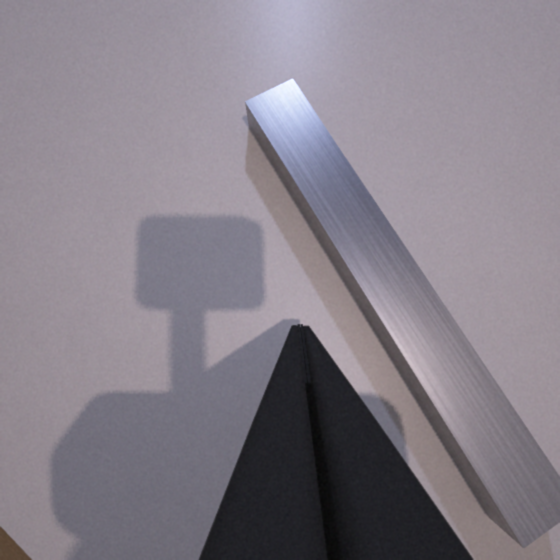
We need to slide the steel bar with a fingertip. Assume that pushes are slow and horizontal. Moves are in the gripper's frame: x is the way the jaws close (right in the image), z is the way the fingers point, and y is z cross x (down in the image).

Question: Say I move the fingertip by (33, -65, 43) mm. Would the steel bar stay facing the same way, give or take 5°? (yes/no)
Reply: no

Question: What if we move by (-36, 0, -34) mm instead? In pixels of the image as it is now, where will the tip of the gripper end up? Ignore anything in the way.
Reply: (205, 392)

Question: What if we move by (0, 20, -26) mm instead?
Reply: (301, 417)
